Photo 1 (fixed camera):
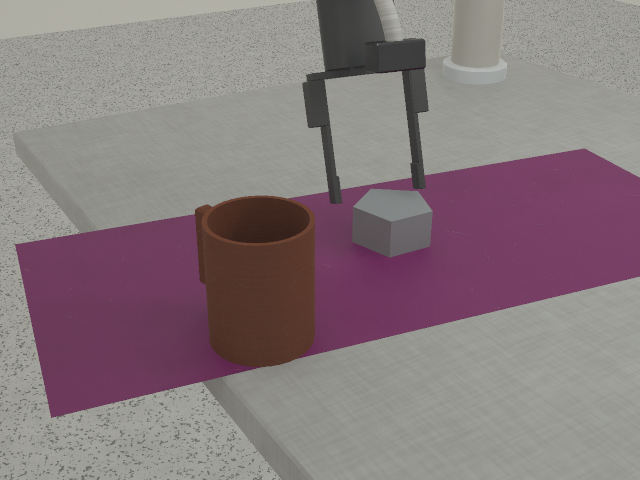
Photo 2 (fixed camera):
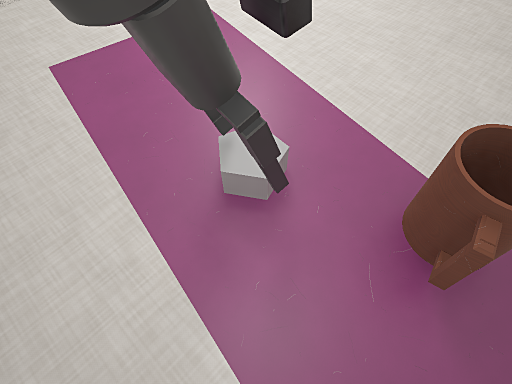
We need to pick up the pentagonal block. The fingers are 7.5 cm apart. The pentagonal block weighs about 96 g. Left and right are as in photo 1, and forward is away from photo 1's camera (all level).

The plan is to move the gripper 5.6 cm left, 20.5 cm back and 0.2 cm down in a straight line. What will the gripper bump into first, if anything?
The mug
